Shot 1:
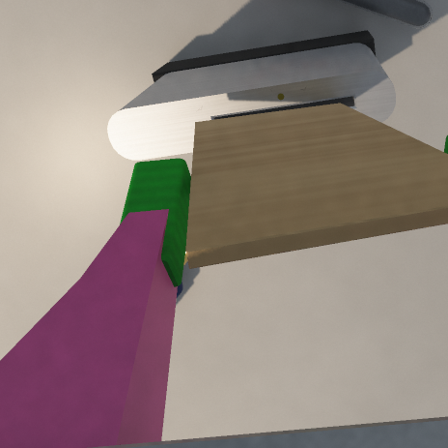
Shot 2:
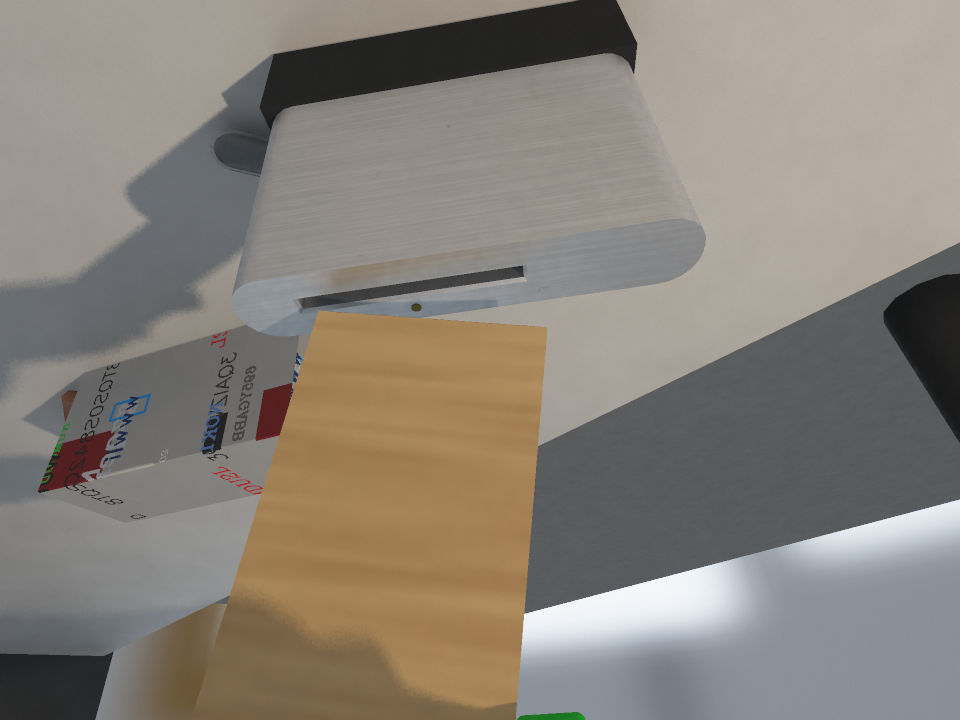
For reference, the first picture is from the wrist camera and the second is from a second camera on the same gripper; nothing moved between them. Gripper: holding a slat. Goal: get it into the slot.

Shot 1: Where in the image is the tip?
[269, 116]

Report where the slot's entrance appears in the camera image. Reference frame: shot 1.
[283, 112]

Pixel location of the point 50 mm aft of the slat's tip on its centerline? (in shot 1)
[299, 150]

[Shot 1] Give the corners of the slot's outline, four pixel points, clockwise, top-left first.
[213, 118], [353, 96], [355, 106], [215, 127]

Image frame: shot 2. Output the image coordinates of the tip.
[431, 321]

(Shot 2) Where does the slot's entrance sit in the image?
[410, 290]

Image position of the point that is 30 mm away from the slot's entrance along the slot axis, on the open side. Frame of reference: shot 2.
[411, 429]

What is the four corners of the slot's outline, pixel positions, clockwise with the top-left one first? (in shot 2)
[296, 301], [523, 267], [524, 279], [303, 311]

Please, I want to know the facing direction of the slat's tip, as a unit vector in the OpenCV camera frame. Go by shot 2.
[0.13, -0.88, 0.46]

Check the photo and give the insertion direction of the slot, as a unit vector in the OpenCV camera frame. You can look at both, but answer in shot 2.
[-0.08, -0.82, 0.57]

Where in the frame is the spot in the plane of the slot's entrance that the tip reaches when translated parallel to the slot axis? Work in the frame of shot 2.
[430, 292]

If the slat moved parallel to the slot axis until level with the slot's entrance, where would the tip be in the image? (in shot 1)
[271, 109]

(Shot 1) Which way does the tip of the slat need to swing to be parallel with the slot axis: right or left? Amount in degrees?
right, 9°

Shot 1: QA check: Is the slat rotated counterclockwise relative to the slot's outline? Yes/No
No

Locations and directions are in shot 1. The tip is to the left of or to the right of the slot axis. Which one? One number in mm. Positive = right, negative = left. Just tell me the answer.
-3.8

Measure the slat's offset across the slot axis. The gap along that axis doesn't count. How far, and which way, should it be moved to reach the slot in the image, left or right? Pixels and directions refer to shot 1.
3.8 mm right

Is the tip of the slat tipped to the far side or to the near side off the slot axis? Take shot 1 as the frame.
far side

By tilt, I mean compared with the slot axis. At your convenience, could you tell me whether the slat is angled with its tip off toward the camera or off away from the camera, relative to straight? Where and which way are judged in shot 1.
Away
